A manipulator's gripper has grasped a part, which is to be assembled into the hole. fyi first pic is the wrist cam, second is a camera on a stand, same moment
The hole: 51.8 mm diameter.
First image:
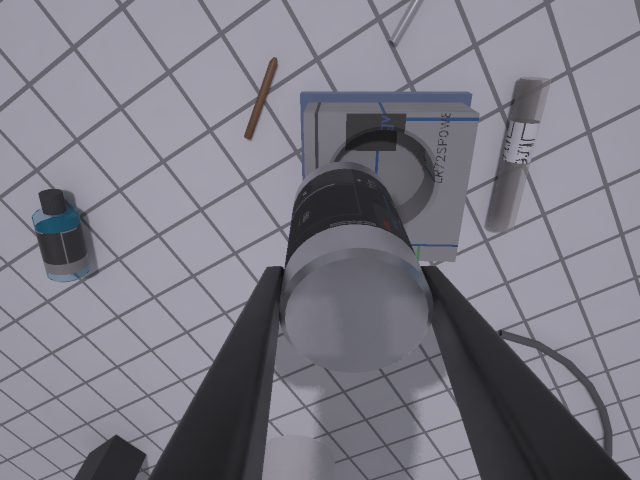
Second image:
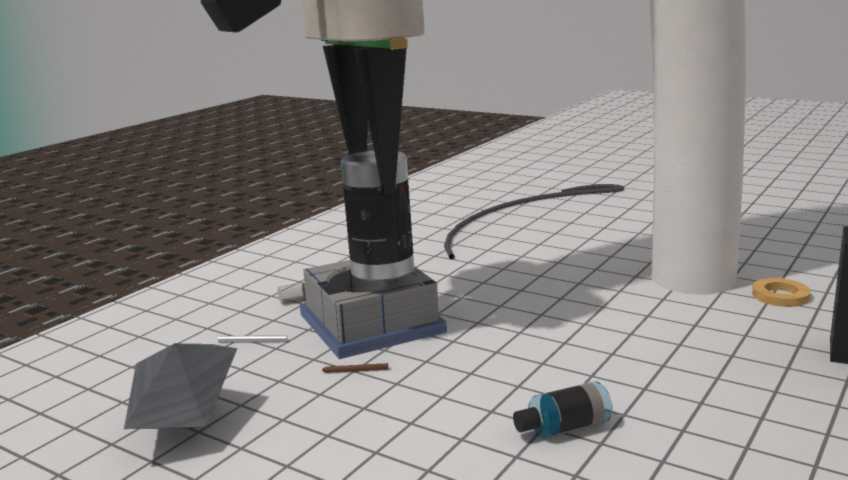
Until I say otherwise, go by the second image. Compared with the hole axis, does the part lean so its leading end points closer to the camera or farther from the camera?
closer
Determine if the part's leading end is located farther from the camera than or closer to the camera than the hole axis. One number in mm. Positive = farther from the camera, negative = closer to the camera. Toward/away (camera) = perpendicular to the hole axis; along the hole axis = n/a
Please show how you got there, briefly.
The second image: leading end at (382, 271), hole at (363, 277)
The first image: leading end at (342, 207), hole at (381, 184)
Let g be the gap along the axis, d the offset away from the second image's camera, and s the offset to the right in the second image
s ≈ 14.6 mm
In the second image it looks 3.4 mm out along the axis: 0.93 g + 0.37 d = 3.4
In the first image it looks -20.7 mm across the axis (right is positive): 0.8 d - 0.6 s = -20.7
Solving: g = 9.6 mm, d = -14.9 mm
So: -14.9
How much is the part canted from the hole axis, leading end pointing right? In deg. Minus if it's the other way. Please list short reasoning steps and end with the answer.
Leading end at (382, 271)
50 mm back along its center line: (377, 204)
If it were straight, that would be at (378, 205)
The difference has a component of 1.3 px left
At about 1.41 px/mm, that's 1.3 / 1.41 = 0.9 mm
Its back end leans asin(0.9 / 50) = 1° that way, so its leading end points right
So: 1
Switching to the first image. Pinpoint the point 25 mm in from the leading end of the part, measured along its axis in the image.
(345, 230)
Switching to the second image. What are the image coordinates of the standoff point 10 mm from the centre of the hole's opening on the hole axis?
(362, 265)
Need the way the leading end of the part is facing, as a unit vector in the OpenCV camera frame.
[0.06, 0.96, 0.27]
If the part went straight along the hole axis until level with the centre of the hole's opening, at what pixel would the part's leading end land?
(383, 283)
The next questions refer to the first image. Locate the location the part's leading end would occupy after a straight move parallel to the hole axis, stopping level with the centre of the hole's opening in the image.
(342, 199)
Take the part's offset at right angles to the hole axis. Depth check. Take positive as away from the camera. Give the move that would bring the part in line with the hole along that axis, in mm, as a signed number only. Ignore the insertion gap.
-5.6
